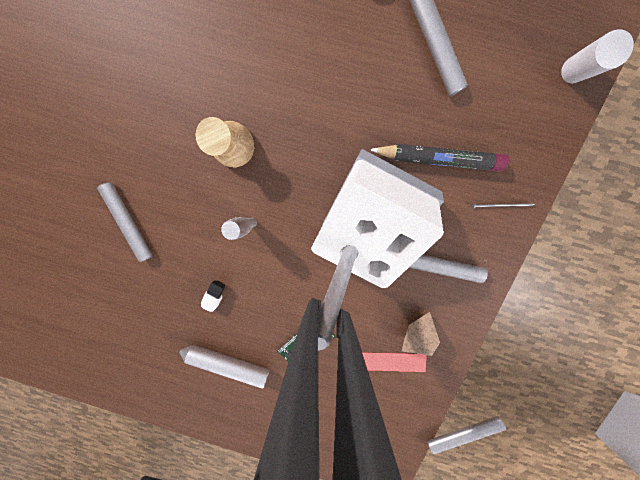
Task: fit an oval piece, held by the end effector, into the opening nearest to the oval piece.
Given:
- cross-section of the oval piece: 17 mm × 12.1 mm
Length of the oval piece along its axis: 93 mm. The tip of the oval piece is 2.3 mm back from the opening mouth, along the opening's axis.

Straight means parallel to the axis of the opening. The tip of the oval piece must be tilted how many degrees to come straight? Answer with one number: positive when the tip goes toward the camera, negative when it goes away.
+5°

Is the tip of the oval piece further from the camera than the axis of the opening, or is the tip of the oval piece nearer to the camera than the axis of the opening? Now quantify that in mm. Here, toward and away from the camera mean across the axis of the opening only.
5 mm nearer

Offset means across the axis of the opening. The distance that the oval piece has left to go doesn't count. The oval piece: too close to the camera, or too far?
Too close

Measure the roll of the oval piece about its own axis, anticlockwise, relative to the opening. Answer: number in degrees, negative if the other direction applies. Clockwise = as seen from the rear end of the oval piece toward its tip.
-3

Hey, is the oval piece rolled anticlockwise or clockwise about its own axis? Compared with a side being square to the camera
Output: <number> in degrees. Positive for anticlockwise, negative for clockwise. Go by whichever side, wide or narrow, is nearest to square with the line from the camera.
-15

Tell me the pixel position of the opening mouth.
(348, 253)

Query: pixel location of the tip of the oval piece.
(350, 251)

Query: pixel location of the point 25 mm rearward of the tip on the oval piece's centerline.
(343, 269)

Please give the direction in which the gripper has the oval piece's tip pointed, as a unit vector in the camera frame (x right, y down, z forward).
[0.30, -0.54, 0.79]

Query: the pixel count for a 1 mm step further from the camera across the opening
0.8

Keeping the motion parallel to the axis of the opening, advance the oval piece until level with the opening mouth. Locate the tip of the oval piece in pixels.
(350, 250)

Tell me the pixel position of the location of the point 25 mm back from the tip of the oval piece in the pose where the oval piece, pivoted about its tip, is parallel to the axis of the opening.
(343, 271)

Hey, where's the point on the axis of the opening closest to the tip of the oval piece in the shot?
(348, 255)

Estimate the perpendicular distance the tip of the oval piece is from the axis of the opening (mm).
5
